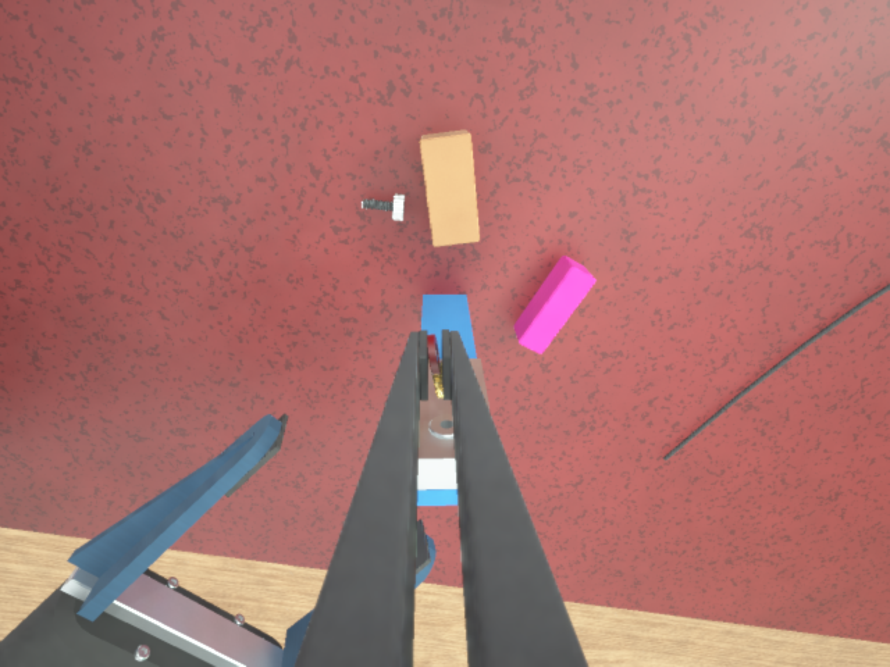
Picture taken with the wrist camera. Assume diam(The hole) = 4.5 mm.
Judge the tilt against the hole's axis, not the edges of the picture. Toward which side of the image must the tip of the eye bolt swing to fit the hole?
Left

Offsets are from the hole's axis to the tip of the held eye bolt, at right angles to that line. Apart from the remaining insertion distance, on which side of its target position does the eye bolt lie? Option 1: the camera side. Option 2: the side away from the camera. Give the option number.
2

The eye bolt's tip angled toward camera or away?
away

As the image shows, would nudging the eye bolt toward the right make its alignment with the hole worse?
No
